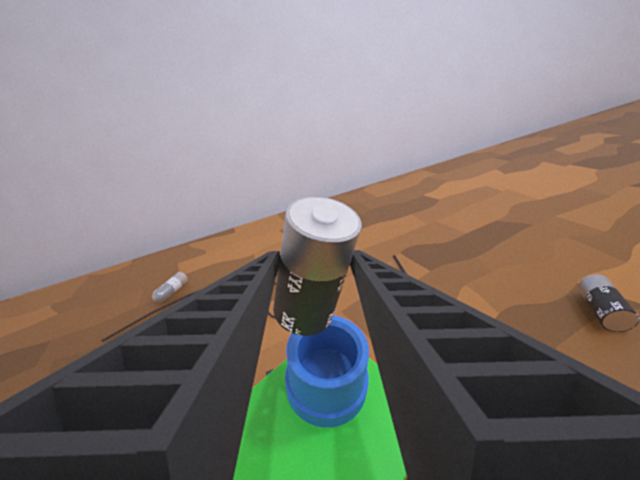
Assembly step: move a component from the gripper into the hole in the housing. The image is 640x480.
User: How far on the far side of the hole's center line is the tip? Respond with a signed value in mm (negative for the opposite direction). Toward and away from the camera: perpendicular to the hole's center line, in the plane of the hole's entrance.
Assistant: 5

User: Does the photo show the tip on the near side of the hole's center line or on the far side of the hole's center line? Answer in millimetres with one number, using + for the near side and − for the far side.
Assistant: -5

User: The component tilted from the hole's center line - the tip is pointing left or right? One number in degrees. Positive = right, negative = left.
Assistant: -10

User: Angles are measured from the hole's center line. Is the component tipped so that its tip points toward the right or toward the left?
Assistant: Its tip points toward the left.
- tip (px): [303, 310]
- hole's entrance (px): [327, 347]
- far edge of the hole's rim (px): [326, 322]
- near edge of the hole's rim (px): [328, 376]
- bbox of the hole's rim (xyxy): [297, 322, 358, 376]
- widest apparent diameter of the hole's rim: 61 px
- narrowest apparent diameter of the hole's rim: 53 px
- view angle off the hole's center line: 34°
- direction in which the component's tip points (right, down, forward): [-0.18, 0.77, 0.61]
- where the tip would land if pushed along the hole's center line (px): [304, 339]
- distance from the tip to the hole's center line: 12 mm
